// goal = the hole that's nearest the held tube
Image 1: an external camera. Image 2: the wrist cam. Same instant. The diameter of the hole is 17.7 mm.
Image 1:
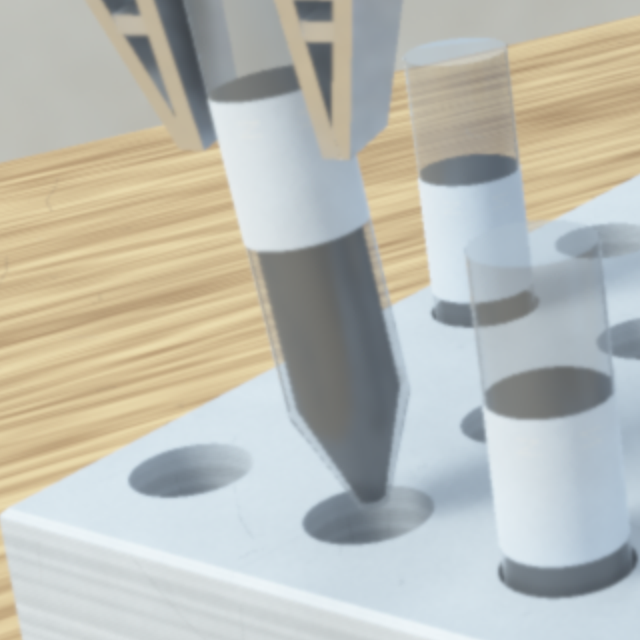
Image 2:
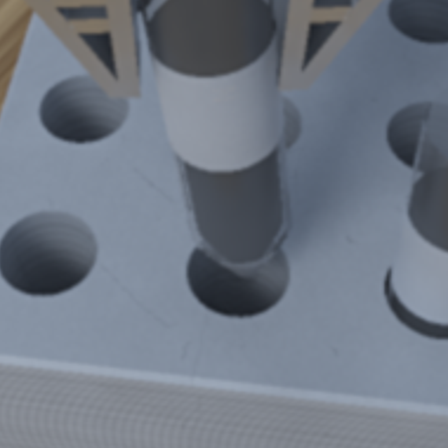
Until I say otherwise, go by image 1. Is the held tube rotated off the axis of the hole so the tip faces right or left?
right
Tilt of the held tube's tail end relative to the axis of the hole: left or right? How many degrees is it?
5 degrees left
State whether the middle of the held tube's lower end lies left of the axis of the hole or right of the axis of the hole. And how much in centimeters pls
0.1 cm right
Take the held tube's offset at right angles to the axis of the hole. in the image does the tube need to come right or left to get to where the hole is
left
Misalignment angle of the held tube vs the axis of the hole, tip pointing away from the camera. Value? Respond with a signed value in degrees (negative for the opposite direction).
-2
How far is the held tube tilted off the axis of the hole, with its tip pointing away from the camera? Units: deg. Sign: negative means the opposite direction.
-2
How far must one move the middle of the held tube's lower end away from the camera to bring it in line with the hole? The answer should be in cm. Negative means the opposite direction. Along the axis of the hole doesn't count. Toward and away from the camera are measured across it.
0.1
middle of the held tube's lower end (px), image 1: (374, 503)
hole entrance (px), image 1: (368, 514)
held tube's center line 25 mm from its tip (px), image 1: (332, 329)
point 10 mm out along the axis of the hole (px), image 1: (359, 446)
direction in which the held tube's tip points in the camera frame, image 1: [0.18, 0.94, 0.29]
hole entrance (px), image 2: (238, 271)
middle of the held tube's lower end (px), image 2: (247, 266)
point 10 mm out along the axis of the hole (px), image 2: (238, 238)
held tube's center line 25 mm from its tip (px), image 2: (234, 181)
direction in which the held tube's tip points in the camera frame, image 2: [0.14, 0.64, 0.76]
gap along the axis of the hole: 0.2 cm
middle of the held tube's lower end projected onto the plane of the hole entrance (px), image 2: (246, 273)
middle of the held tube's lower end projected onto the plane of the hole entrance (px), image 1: (376, 517)
